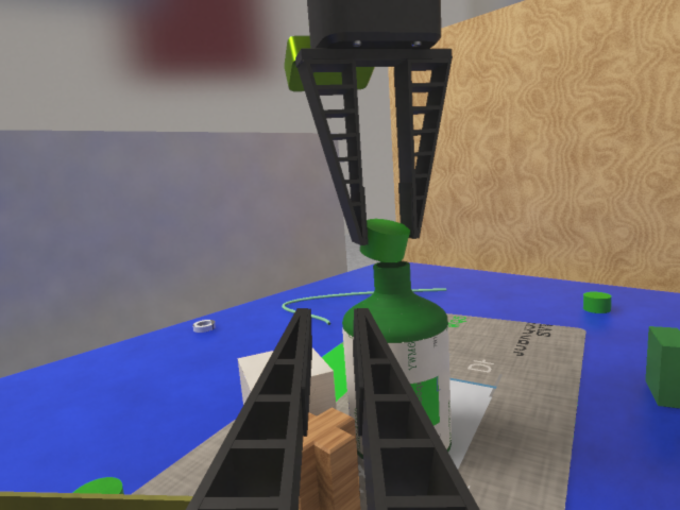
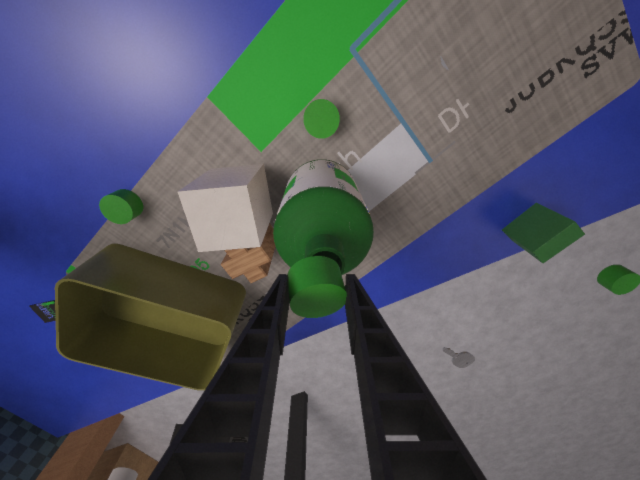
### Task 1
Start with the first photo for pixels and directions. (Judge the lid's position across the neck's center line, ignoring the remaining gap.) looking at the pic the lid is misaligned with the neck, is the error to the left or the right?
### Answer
to the left
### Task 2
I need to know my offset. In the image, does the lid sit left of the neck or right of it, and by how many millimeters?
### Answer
Left of it, 5.7 mm
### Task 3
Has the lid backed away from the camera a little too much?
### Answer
No
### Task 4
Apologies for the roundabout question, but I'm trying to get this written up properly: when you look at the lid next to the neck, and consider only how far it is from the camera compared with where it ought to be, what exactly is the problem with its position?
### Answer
It's too close to the camera
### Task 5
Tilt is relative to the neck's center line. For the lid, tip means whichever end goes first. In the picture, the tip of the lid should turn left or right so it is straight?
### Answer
right
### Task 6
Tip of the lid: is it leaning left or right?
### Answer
Left.
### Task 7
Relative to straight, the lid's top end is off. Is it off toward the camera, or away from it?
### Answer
toward
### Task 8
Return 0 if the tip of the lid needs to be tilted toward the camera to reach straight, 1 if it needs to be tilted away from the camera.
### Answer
0
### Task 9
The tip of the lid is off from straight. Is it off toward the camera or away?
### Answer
away
